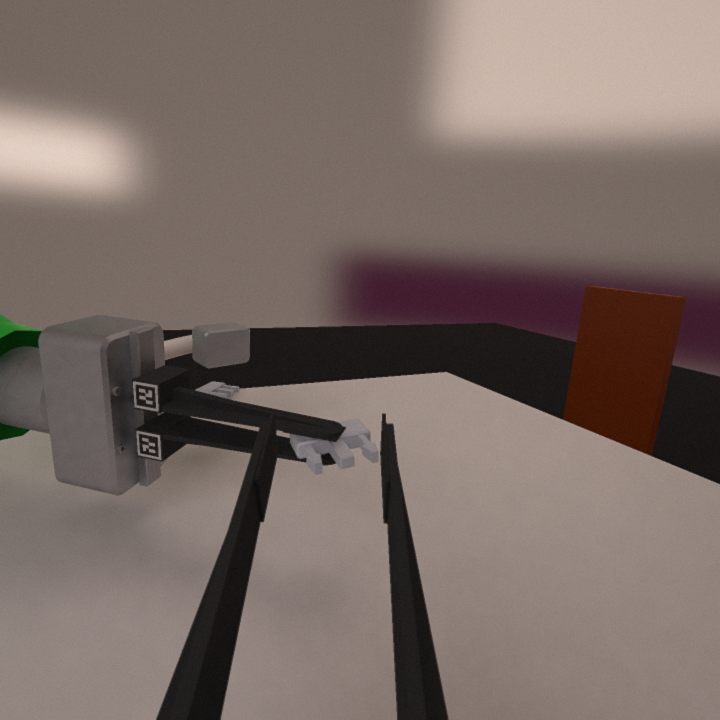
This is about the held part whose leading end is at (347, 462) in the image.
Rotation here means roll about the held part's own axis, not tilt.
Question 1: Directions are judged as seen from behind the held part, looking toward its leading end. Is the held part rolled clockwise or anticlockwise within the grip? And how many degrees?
clockwise, 5°
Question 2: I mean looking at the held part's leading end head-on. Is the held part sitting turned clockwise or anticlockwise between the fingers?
anticlockwise
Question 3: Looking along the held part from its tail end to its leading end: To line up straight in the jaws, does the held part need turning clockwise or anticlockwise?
anticlockwise
